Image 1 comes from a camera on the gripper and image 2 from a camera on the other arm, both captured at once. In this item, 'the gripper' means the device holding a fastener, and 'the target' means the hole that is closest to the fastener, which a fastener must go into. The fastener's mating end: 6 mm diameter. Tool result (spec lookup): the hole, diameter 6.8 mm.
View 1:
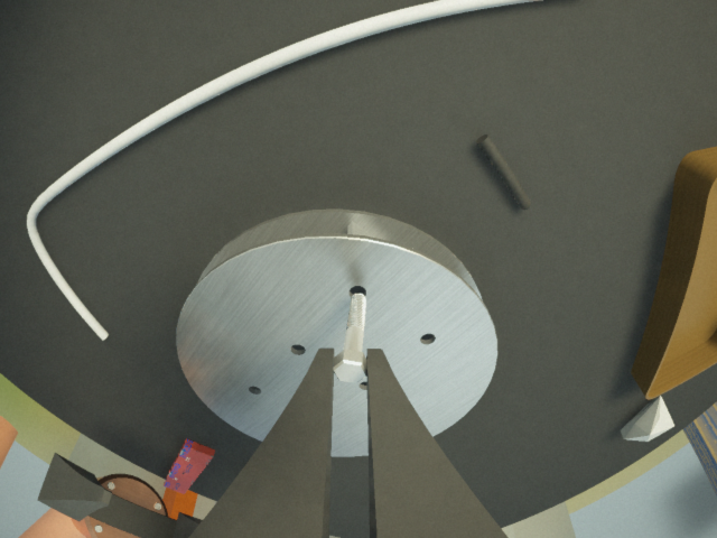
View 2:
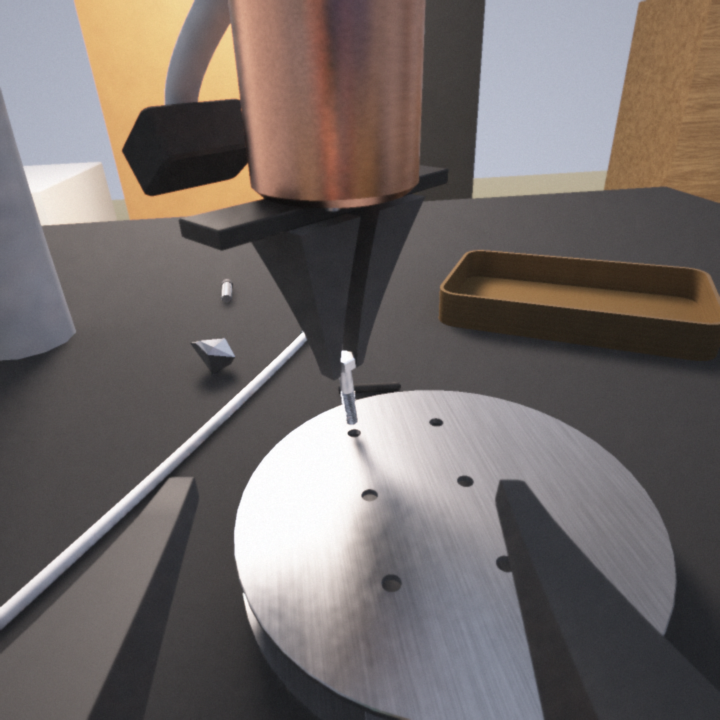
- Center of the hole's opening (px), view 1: [357, 292]
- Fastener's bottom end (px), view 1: [358, 299]
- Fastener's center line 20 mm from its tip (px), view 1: [354, 336]
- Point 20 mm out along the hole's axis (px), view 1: [358, 328]
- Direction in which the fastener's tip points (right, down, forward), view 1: [0.07, -0.53, 0.85]
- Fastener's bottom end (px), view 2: [351, 421]
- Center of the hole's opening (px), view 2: [354, 433]
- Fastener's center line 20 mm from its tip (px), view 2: [346, 386]
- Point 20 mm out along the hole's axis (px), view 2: [352, 397]
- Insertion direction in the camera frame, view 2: [0.04, 0.87, 0.49]
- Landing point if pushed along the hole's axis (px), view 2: [352, 431]
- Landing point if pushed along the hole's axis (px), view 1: [358, 290]
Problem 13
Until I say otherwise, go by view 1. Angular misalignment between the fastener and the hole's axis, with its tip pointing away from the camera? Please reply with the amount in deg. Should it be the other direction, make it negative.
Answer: +1
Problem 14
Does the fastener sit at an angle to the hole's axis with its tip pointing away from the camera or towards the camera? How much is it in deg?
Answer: 1° away
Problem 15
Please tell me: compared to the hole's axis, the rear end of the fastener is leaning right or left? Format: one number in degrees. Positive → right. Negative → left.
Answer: -5
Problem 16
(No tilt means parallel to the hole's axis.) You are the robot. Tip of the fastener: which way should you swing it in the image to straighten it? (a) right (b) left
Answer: b
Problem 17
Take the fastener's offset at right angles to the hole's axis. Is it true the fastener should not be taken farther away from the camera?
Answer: No
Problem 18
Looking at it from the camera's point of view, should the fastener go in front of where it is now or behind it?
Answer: behind
